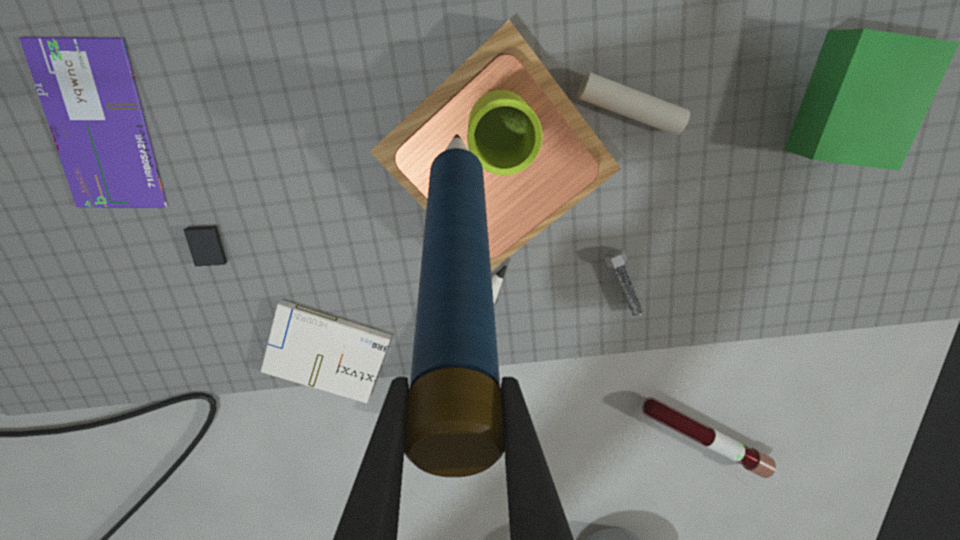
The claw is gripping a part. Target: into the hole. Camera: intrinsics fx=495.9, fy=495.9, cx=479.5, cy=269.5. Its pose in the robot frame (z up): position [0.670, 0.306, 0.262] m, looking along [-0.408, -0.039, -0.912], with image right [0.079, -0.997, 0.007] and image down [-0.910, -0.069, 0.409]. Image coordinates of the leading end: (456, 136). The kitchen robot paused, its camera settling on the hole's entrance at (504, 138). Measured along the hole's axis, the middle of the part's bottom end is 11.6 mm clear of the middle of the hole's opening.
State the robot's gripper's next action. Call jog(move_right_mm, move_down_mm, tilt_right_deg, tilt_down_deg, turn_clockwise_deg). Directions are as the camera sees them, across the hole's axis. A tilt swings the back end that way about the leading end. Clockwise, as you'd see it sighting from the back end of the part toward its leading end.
jog(16.5, 2.6, -1, -15, 0)
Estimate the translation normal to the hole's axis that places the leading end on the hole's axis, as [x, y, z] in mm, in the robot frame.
[-1.3, -16.6, 0.0]
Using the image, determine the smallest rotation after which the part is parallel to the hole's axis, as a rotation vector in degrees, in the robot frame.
[-3, 15, 0]
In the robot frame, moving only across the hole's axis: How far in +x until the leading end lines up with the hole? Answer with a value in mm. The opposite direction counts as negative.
-1.3
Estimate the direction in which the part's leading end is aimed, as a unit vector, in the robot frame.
[0.26, 0.05, -0.96]
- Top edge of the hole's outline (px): (505, 105)
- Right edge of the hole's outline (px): (535, 138)
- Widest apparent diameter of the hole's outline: 63 px
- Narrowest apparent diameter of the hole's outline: 61 px
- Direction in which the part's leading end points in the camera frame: [-0.03, -0.63, 0.77]
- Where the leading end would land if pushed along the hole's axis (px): (458, 130)
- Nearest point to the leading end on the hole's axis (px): (506, 144)
